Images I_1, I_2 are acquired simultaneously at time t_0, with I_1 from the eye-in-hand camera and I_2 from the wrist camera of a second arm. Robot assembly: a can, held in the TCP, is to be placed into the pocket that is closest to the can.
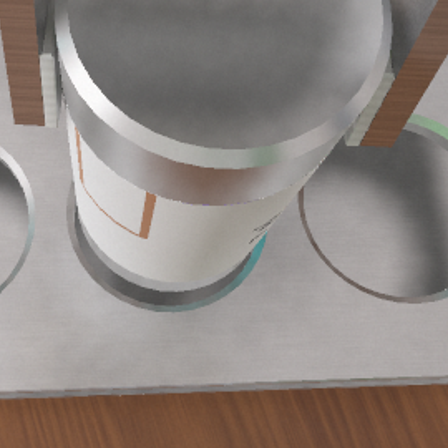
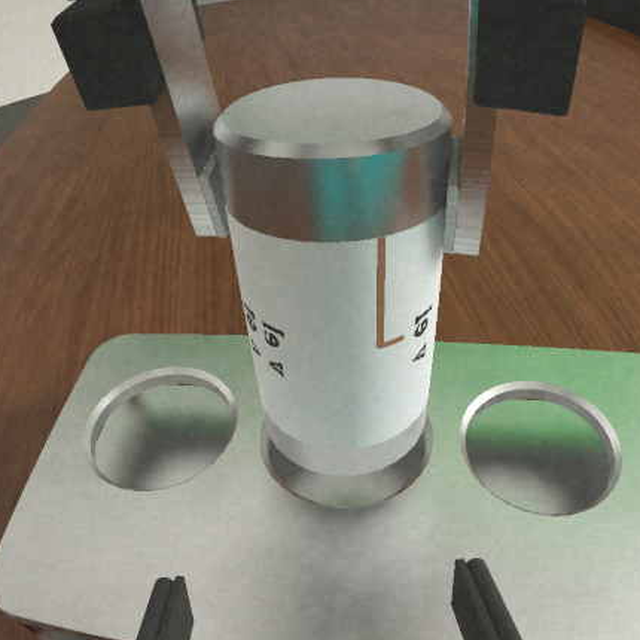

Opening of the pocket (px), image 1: (166, 211)
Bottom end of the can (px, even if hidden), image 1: (169, 201)
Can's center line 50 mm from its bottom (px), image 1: (190, 126)
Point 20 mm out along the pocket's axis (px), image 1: (173, 188)
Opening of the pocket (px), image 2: (346, 434)
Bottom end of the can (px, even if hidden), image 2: (345, 414)
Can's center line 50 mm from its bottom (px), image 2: (340, 279)
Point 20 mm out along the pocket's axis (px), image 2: (344, 390)
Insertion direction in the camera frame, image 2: [0.06, 0.68, 0.73]
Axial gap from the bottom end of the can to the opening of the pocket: 10 mm
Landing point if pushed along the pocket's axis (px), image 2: (346, 434)
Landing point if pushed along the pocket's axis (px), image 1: (166, 211)
